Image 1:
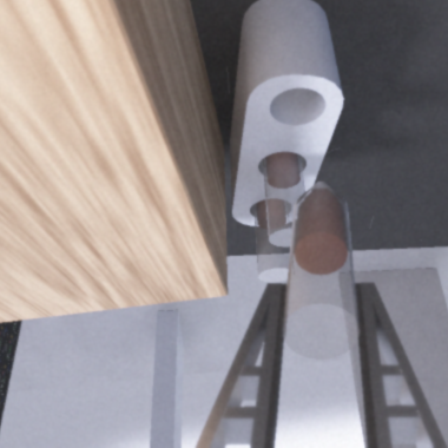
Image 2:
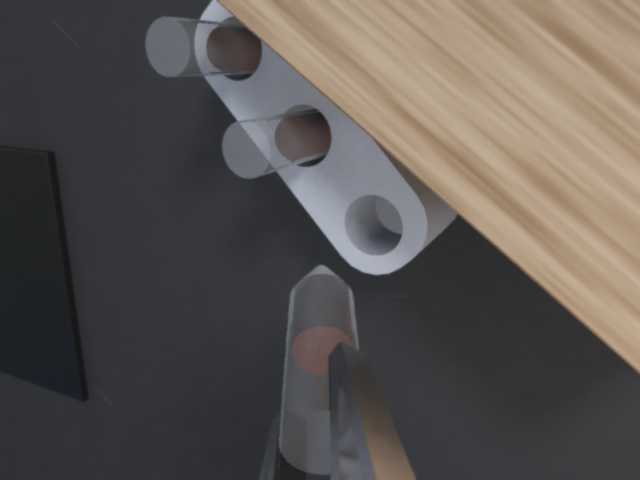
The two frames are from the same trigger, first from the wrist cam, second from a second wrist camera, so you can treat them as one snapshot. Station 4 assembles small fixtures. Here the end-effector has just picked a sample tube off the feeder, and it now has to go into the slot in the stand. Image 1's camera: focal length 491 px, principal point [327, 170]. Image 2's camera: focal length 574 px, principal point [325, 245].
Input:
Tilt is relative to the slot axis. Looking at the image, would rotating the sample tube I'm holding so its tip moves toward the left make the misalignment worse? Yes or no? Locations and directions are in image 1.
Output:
No
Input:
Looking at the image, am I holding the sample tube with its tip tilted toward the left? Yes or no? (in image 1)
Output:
No
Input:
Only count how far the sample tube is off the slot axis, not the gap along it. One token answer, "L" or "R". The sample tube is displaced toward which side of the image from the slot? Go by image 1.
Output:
R
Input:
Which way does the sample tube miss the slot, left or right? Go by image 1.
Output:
right
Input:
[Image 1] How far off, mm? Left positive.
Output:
-3 mm
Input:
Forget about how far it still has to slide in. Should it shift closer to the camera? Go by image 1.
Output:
No
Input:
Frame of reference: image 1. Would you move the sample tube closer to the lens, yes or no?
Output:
No
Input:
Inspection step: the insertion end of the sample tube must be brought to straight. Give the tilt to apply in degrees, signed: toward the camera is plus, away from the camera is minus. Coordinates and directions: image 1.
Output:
28.9°
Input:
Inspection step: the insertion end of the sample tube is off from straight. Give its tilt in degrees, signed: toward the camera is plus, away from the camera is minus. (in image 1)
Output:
-28.9°
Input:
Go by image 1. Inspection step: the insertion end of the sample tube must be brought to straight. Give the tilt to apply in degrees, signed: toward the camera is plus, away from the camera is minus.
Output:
28.9°
